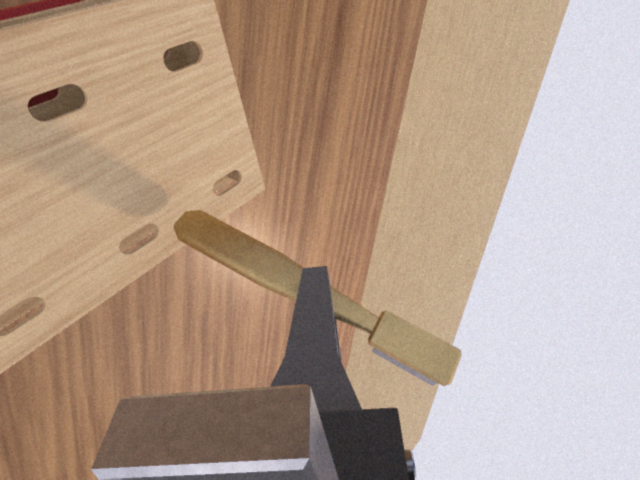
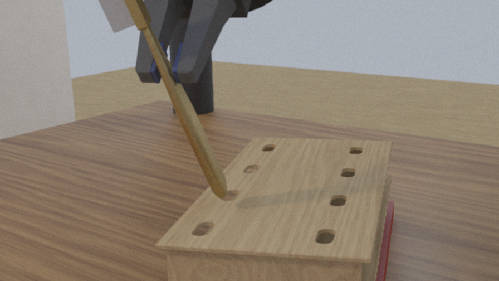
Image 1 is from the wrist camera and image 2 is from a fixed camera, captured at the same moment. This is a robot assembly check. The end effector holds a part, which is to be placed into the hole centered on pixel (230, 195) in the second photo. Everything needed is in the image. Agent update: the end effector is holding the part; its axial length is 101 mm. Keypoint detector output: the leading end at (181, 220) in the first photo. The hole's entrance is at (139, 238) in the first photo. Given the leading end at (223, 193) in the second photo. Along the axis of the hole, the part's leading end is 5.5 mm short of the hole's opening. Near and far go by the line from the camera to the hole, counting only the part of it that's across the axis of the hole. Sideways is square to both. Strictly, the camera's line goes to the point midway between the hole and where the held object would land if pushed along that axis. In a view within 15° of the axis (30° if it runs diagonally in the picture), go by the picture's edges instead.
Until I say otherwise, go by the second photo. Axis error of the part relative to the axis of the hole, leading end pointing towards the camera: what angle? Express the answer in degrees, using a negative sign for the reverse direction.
-6
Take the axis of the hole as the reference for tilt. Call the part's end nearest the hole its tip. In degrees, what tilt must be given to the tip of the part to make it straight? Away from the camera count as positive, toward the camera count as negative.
-6°
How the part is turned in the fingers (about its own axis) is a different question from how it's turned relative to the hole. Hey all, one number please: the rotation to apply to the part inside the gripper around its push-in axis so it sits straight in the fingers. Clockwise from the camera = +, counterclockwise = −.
13°
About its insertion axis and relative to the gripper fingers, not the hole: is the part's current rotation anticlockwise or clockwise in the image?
anticlockwise
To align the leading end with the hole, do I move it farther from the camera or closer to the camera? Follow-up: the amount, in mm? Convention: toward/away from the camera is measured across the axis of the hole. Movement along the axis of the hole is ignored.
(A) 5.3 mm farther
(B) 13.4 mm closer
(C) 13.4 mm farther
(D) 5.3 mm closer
C
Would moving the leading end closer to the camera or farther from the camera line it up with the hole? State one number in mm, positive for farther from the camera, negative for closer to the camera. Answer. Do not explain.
13.4
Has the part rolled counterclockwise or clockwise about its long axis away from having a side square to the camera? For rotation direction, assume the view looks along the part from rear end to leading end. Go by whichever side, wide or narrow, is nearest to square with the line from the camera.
Clockwise
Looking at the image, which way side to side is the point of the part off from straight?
Right
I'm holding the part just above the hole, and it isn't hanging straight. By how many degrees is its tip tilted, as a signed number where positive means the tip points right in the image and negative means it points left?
20°
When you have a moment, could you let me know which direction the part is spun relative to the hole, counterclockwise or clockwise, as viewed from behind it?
Counterclockwise
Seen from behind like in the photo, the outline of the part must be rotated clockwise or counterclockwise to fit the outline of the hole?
clockwise
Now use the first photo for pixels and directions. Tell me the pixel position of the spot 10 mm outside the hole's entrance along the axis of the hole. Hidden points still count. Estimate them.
(154, 249)
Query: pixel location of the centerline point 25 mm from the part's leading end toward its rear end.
(240, 252)
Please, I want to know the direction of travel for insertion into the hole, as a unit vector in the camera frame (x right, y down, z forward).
[-0.76, -0.34, 0.55]
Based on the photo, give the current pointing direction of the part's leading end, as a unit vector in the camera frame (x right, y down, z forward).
[-0.87, -0.44, 0.22]
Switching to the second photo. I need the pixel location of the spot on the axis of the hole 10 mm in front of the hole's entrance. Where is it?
(229, 173)
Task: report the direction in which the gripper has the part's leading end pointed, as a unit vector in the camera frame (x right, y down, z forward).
[0.38, 0.86, 0.34]
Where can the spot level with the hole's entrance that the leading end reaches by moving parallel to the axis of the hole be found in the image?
(223, 206)
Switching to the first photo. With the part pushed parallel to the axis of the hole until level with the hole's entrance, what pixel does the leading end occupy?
(172, 215)
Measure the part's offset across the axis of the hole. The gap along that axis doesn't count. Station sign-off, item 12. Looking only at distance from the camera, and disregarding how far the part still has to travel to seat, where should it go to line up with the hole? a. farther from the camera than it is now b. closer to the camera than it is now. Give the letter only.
b
